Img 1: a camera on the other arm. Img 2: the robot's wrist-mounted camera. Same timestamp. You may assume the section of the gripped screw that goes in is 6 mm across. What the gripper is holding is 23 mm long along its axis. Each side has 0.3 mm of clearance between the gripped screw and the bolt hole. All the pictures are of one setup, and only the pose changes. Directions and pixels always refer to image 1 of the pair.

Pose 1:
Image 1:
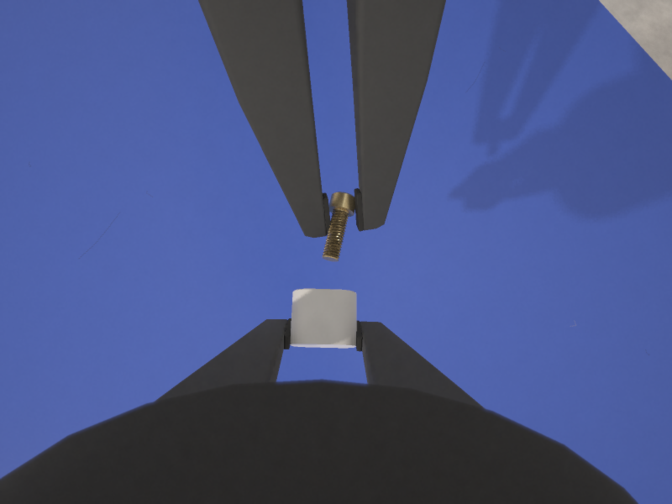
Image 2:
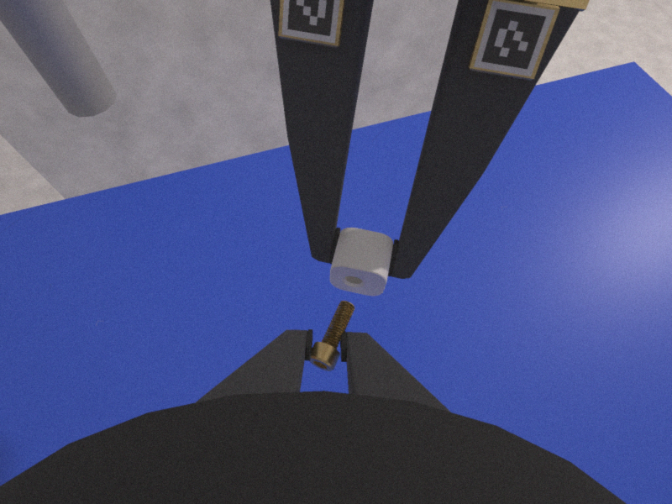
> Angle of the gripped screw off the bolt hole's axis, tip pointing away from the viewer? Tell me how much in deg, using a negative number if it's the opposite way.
2.2

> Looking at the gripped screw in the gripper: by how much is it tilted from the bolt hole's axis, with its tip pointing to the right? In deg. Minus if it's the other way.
-10.9

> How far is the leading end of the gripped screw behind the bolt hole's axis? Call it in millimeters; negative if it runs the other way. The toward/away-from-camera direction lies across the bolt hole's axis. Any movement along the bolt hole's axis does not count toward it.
-4.1
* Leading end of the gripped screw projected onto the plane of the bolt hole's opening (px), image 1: (329, 292)

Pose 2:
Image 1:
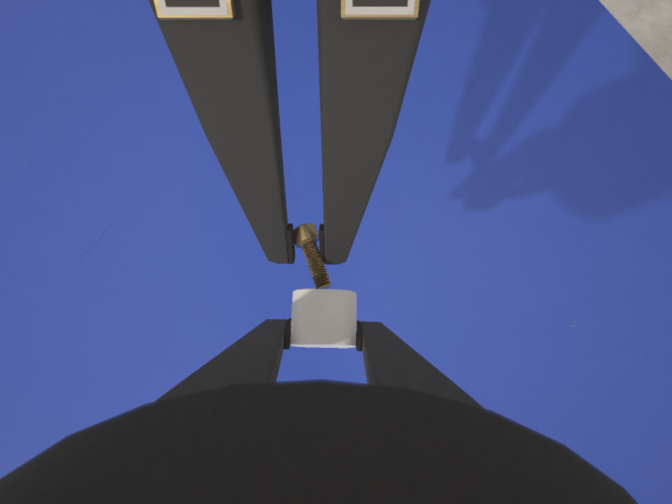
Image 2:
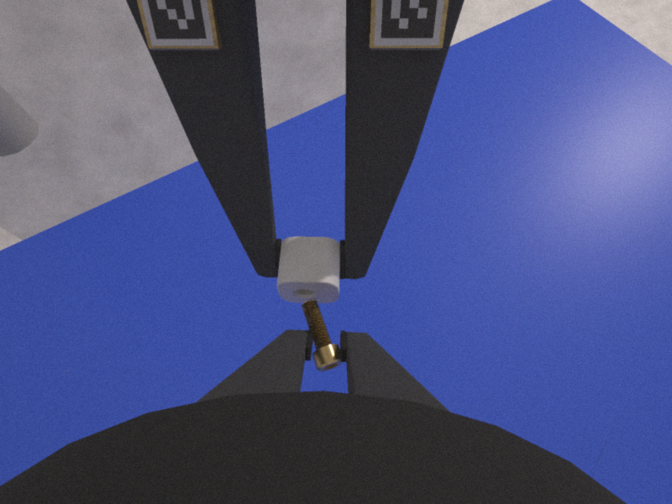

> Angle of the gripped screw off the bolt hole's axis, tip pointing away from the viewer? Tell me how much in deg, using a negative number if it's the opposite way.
1.0

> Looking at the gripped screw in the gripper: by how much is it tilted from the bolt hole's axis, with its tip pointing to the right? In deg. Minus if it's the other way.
21.3

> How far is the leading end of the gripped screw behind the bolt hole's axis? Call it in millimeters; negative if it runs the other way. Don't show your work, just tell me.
1.8
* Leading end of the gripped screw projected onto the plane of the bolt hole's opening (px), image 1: (324, 295)

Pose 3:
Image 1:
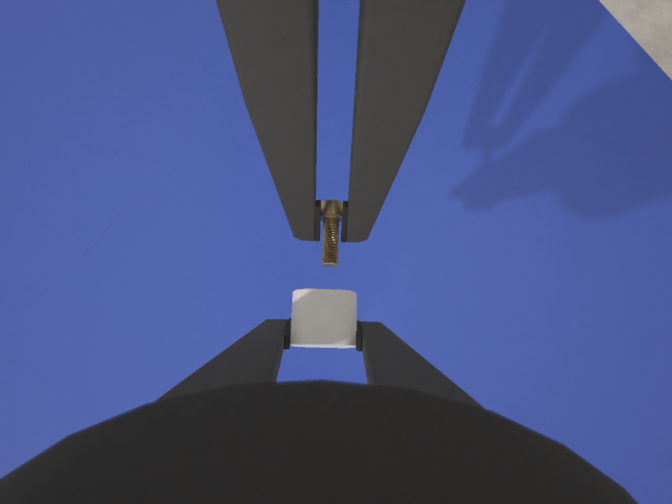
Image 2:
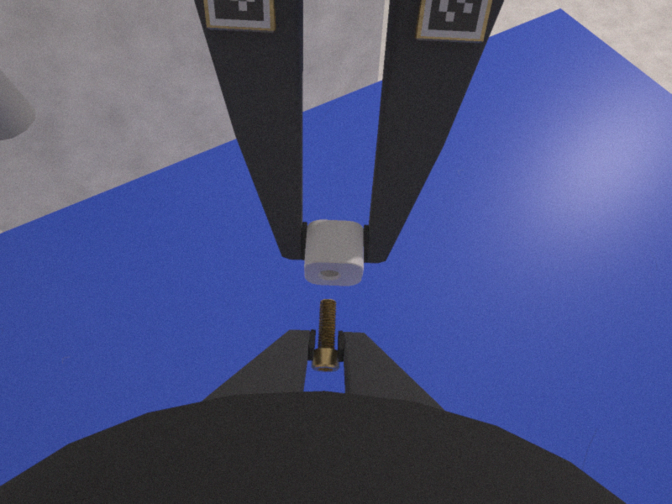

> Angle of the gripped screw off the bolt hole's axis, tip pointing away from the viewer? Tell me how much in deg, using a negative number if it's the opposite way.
0.0

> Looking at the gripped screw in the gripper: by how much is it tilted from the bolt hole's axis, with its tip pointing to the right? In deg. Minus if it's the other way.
0.0

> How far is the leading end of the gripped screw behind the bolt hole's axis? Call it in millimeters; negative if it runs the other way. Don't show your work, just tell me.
0.0
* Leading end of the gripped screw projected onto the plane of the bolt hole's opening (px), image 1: (329, 294)

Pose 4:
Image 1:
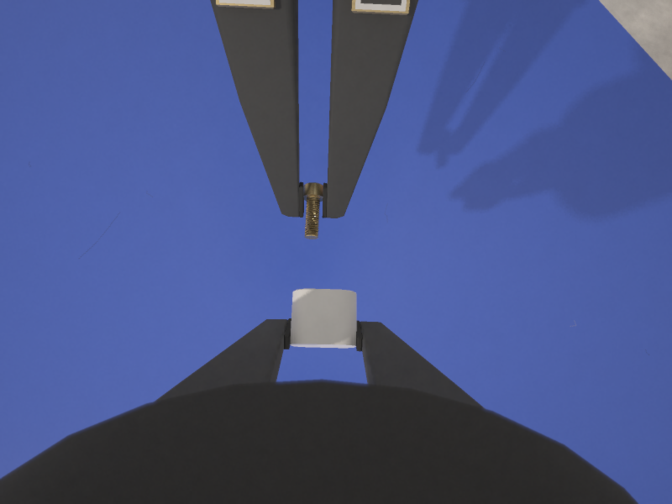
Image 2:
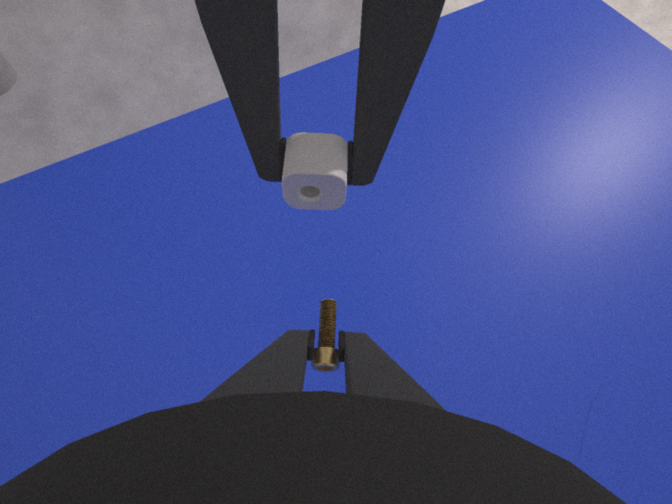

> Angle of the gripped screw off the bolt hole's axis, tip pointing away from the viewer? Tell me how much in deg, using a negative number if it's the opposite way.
2.0

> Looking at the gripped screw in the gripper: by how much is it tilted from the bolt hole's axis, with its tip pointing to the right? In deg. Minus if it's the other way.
-0.5

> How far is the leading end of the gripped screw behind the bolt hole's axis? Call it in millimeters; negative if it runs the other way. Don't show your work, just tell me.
24.3
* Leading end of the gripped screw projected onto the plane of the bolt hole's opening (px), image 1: (308, 305)

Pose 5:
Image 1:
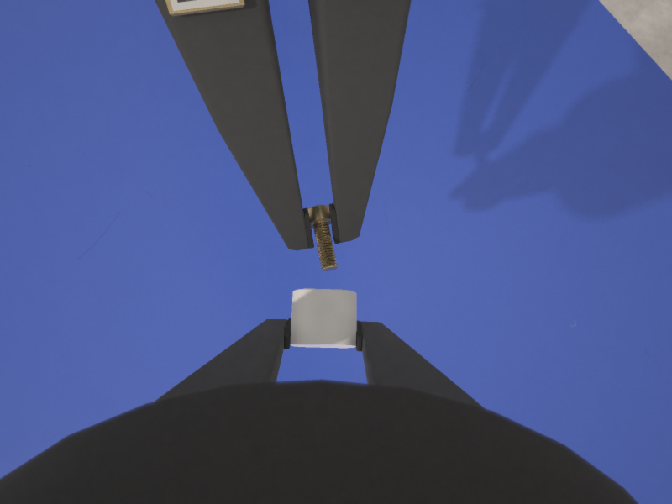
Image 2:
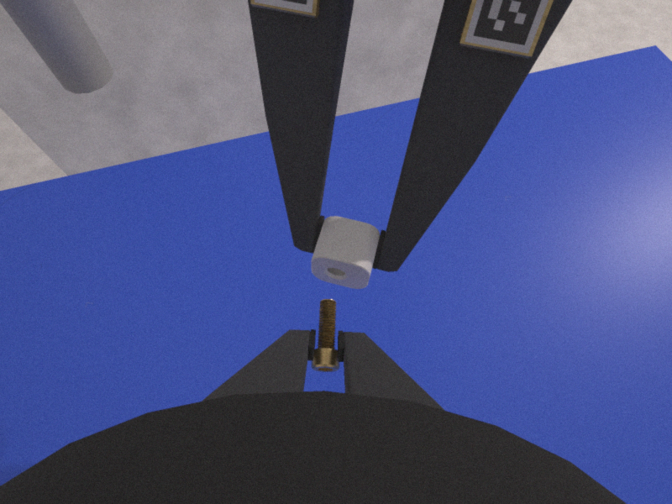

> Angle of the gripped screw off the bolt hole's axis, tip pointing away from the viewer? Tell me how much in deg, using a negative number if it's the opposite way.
0.2

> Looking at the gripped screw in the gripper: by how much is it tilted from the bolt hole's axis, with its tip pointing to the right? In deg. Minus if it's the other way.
12.7

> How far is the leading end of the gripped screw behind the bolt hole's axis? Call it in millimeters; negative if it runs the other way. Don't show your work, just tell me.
3.0
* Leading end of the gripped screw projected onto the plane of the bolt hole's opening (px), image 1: (329, 296)
